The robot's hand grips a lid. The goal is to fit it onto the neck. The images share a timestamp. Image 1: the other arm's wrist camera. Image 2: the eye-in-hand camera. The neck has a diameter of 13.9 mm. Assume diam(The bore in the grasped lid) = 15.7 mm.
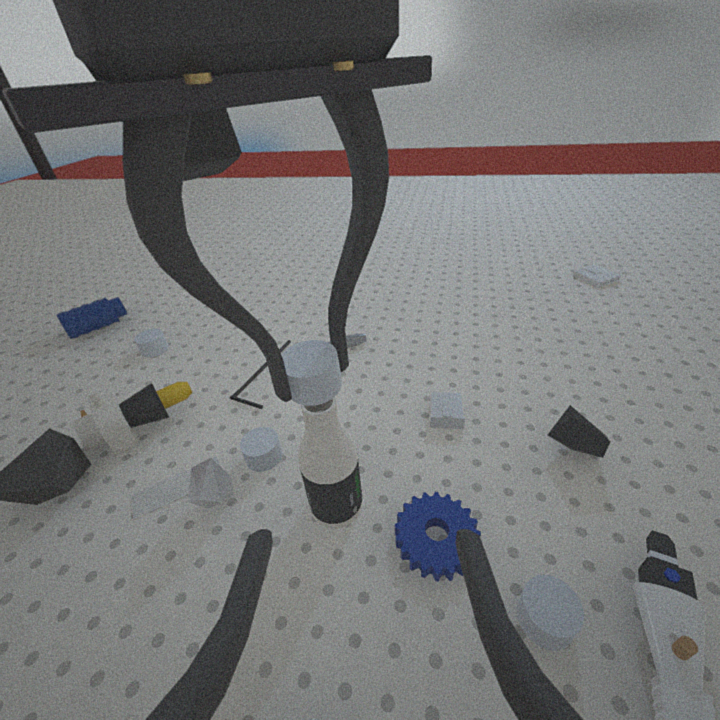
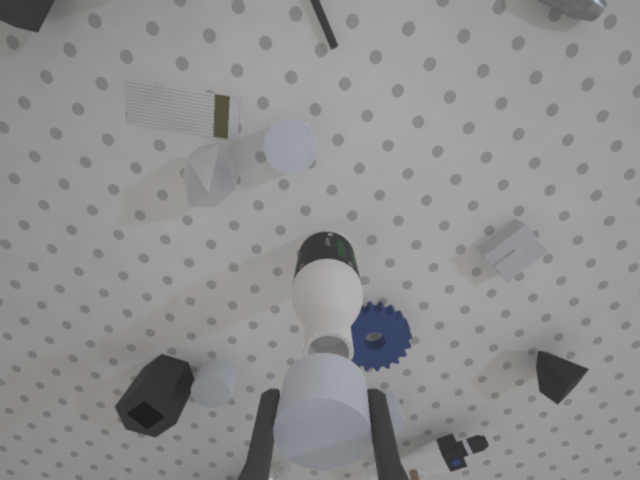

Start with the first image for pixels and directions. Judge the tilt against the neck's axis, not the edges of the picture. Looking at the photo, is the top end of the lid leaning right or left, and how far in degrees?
Left, 2°
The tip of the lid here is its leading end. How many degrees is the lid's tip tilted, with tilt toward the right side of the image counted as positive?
2°
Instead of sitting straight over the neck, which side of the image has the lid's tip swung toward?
Right
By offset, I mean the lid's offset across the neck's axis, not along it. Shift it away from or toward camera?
Away
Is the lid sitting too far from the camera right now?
No
